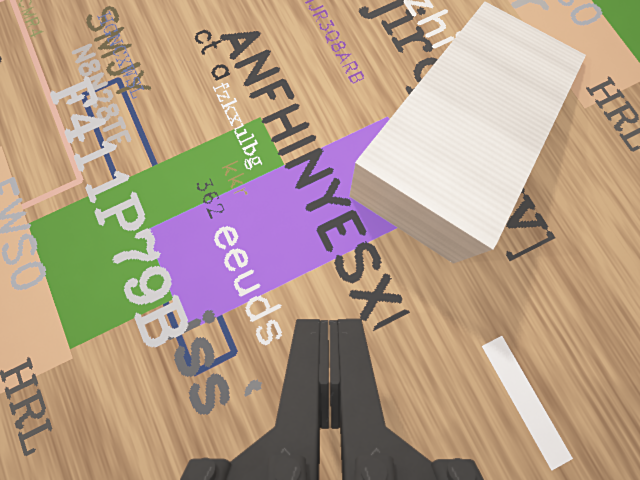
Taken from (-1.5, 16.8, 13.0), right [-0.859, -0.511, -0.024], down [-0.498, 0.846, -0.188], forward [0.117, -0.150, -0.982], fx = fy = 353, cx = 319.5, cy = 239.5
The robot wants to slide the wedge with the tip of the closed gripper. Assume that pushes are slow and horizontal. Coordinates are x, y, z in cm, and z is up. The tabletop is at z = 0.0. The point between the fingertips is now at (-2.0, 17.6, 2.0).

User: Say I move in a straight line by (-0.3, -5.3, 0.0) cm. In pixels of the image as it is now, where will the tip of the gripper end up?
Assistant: (422, 199)

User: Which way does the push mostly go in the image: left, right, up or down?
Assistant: up

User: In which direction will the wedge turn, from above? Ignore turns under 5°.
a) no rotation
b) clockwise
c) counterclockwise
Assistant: a

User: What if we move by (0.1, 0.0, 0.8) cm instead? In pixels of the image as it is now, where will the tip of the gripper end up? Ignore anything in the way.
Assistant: (325, 342)
